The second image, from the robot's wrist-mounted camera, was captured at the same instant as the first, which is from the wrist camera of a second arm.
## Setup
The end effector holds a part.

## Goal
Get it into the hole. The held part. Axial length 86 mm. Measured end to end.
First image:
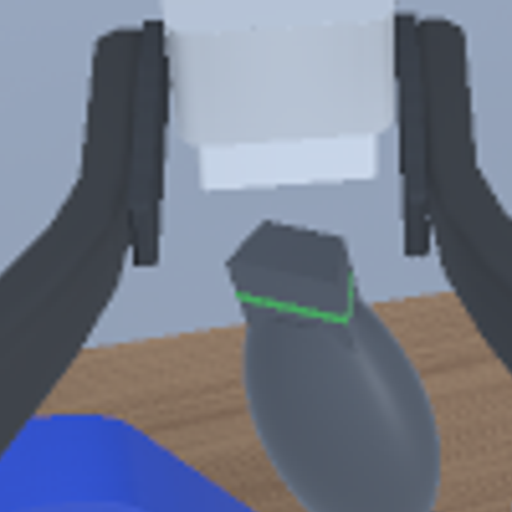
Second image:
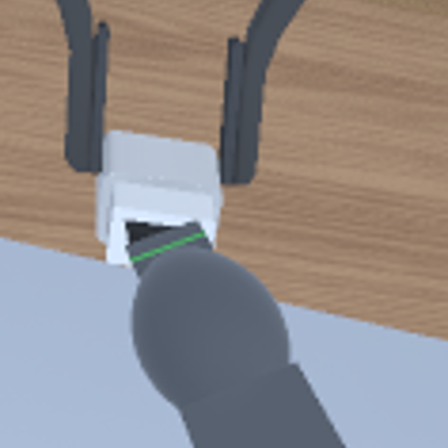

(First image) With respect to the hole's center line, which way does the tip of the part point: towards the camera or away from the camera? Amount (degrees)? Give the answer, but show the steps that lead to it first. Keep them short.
Tip at [291, 249]
30 mm back along its center line: [346, 429]
If it were straight, that would be at [300, 408]
The difference has a component of 26.4 px towards the camera
At about 8.68 px/mm, that's 26.4 / 8.68 = 3.0 mm
Its rear end leans asin(3.0 / 30) = 6° that way, so its tip points away from the camera
Answer: Away, 6°
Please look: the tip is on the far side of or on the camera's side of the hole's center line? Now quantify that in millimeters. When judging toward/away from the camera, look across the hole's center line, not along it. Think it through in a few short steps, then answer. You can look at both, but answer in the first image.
The first image: tip at [291, 249], hole at [285, 141]
The second image: tip at [166, 247], hole at [160, 241]
Let g be the gap along the axis, d the offset away from the first image's camera, and s the offset to the right in the first image
s ≈ 0.0 mm
In the first image it looks 10.0 mm out along the axis: 0.59 g - 0.81 d = 10.0
In the second image it looks 0.9 mm out along the axis: 0.47 g + 0.87 d + 0.15 s = 0.9
Solving: g = 10.5 mm, d = -4.7 mm
Answer: Camera's side, 4.7 mm
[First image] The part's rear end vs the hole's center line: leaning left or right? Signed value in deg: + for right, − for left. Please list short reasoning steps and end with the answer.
Tip at [291, 249]
30 mm back along its center line: [346, 429]
If it were straight, that would be at [300, 408]
The difference has a component of 44.8 px right
At about 9.77 px/mm, that's 44.8 / 9.77 = 4.6 mm
Its rear end leans asin(4.6 / 30) = 9° that way, so its tip points left
Answer: 9
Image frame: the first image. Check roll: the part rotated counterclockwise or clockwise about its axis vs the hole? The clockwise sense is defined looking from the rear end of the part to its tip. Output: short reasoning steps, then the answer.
Across its tip, its midline runs from [240, 238] to [342, 260]
Matched to the hole, that would run from [236, 258] to [346, 239]
So it's rolled about 26° counterclockwise
Answer: Counterclockwise
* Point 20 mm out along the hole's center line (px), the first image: [292, 262]
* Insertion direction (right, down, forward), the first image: [0.02, -0.62, -0.78]
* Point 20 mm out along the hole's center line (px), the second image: [164, 308]
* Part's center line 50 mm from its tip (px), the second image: [247, 411]
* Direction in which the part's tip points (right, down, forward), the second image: [-0.33, -0.52, 0.79]
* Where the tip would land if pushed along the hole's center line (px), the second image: [164, 214]
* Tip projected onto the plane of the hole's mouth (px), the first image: [287, 183]
